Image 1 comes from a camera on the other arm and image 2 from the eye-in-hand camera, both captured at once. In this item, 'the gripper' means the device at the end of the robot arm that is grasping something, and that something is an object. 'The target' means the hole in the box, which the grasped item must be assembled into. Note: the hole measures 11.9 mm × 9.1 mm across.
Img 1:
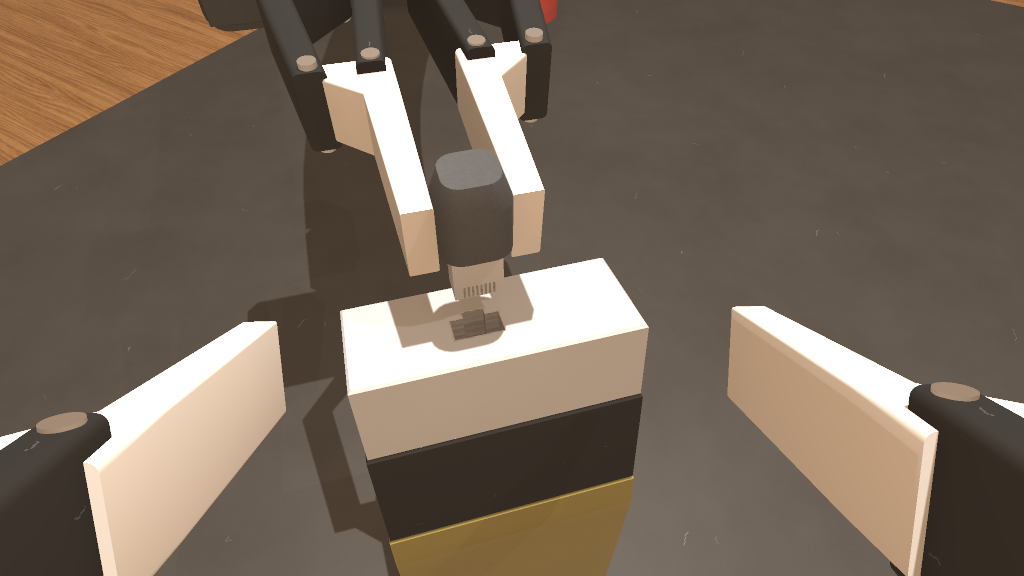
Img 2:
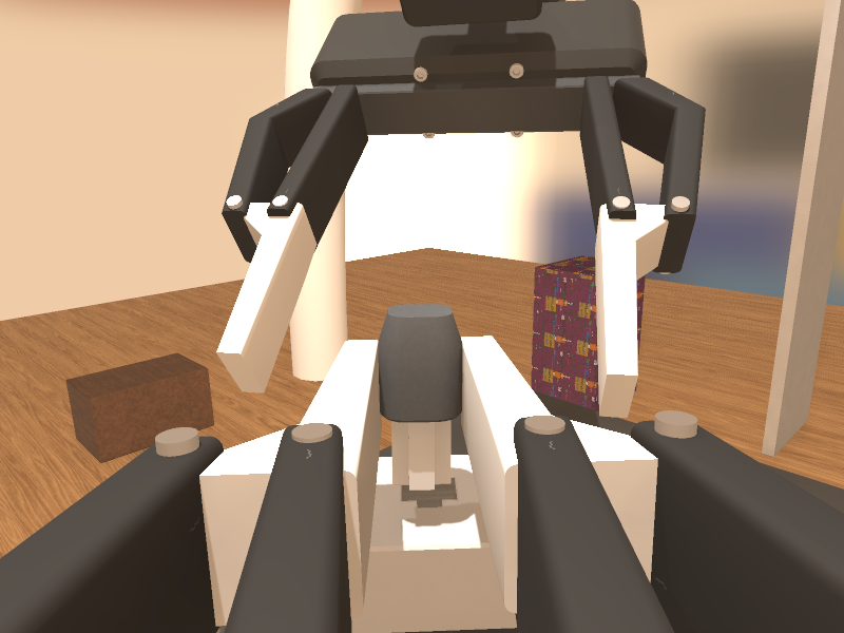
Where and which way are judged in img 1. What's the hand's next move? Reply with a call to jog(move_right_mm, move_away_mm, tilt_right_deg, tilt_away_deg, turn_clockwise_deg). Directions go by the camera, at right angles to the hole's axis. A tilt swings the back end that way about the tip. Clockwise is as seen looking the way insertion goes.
jog(-0.8, -5.5, -1, 11, 0)
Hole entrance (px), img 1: (477, 325)
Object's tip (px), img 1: (476, 285)
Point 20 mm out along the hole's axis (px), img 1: (469, 257)
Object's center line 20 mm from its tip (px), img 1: (472, 224)
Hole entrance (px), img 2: (428, 489)
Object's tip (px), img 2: (421, 477)
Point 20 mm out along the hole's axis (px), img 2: (428, 412)
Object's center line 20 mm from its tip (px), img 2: (420, 384)
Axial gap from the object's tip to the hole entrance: 7.7 mm
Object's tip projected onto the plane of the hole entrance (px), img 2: (421, 506)
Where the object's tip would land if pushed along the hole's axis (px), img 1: (479, 310)
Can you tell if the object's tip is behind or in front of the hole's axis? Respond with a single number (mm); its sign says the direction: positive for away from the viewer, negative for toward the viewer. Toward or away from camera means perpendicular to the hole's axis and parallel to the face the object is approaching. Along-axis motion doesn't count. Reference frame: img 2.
-5.3
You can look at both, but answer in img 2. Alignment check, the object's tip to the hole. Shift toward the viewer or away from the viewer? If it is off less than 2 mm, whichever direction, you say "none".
Away
